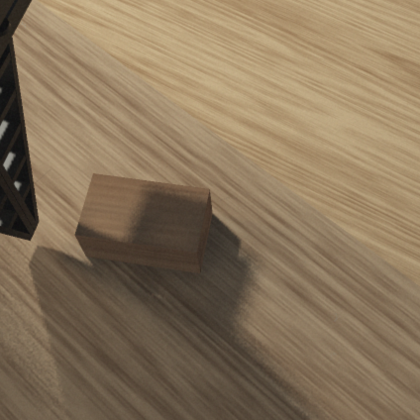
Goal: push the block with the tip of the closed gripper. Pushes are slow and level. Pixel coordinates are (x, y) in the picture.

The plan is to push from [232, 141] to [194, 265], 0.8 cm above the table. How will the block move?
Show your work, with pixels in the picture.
In the picture, it goes mostly down.
The center of mass is at [146, 223].
The push's line passes right of the center of mass.
Pushing down, right of the center of mass, turns it clockwise.
Answer: It slides, and turns clockwise by about 55° (seen from above).
